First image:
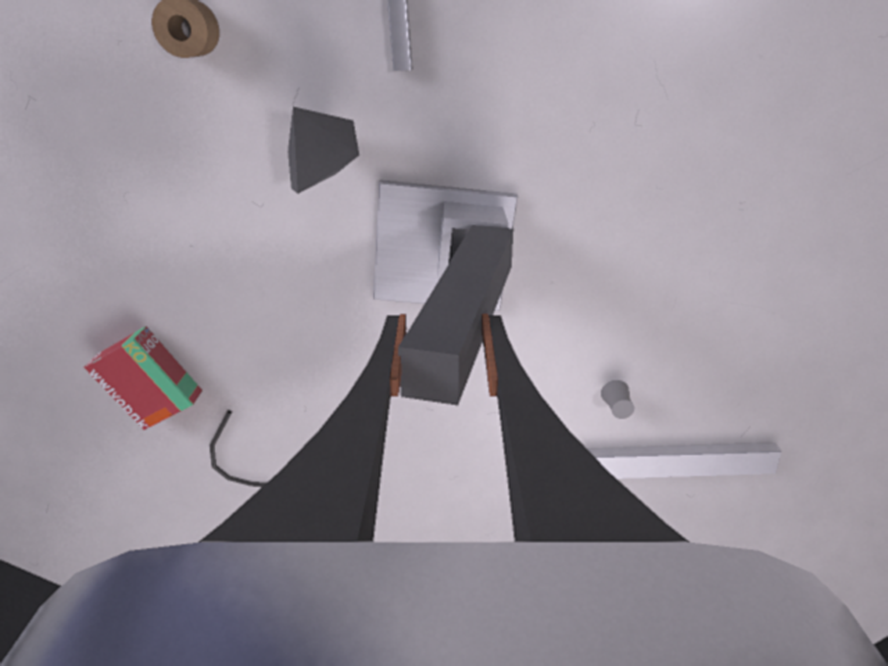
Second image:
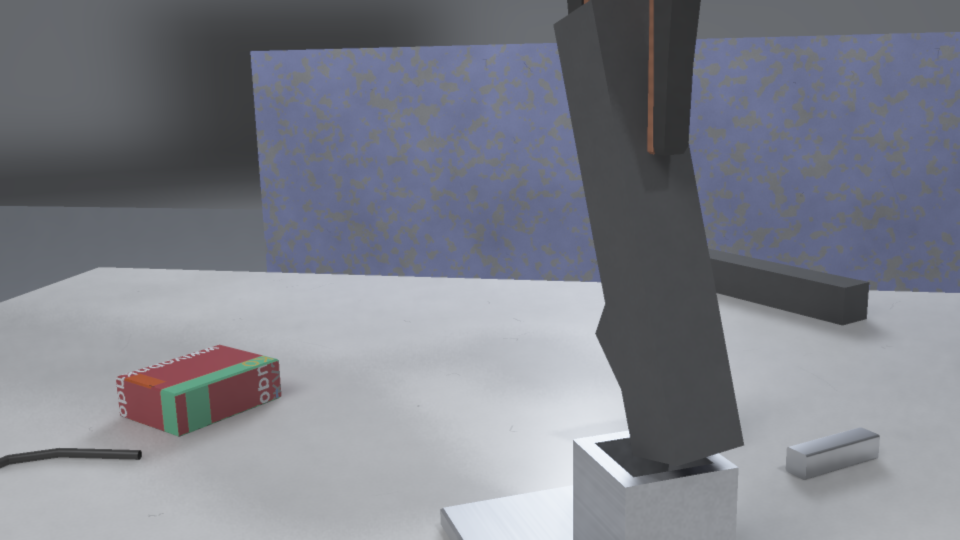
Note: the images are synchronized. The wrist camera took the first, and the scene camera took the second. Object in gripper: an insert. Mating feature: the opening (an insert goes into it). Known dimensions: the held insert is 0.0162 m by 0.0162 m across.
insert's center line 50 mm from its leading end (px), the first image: (463, 305)
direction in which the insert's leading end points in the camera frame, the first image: [0.25, -0.50, 0.83]
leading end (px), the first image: (492, 246)
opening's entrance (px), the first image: (472, 252)
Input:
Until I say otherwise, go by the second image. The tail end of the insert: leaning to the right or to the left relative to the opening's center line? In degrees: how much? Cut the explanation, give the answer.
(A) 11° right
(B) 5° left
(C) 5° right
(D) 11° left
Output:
D
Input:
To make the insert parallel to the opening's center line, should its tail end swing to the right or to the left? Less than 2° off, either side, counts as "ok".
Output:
right
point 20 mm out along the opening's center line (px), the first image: (474, 270)
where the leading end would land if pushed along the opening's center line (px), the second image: (687, 463)
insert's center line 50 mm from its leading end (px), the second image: (643, 210)
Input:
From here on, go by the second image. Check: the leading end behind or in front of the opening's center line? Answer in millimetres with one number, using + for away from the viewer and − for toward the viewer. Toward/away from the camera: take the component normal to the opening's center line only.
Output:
-4.1
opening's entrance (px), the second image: (652, 452)
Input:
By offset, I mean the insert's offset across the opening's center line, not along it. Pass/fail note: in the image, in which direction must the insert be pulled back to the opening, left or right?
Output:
Left
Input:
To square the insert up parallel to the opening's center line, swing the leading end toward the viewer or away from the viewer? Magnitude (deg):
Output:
away, 10°
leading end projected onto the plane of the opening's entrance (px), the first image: (491, 244)
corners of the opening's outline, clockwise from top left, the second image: (593, 442), (669, 430), (714, 463), (633, 477)
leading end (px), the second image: (687, 450)
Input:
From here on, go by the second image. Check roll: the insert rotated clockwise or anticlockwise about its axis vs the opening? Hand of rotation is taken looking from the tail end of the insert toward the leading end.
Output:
anticlockwise
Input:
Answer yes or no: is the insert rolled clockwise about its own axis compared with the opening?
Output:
no
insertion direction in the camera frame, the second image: [0.02, 0.98, 0.22]
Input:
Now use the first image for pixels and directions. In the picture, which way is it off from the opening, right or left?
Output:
right
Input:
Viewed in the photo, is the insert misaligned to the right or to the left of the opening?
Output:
Right
